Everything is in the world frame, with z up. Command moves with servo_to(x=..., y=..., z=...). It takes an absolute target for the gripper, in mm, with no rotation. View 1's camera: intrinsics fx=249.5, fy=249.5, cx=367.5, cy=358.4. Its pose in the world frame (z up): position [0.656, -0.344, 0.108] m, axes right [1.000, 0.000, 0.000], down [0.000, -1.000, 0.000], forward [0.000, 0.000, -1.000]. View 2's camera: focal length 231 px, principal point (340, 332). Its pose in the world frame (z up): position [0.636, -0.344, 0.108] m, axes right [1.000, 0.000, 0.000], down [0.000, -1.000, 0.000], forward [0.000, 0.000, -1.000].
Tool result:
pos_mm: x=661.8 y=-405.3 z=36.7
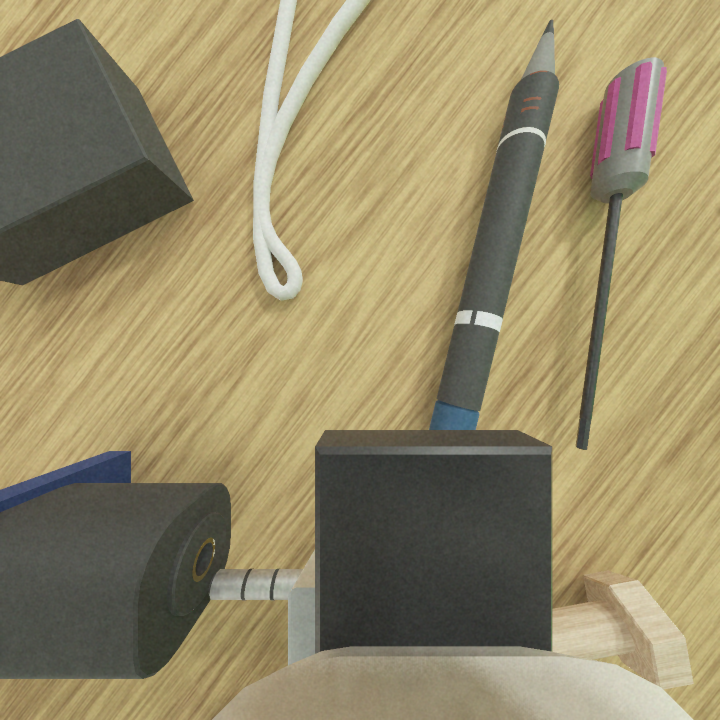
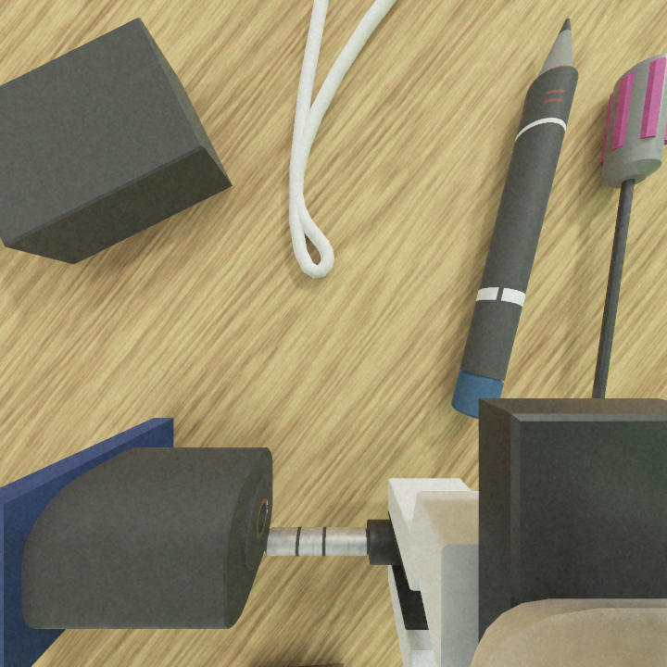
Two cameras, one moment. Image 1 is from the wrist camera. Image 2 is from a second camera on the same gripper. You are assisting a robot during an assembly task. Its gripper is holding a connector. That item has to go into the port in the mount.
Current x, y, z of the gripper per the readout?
x=661.8 y=-405.3 z=36.7
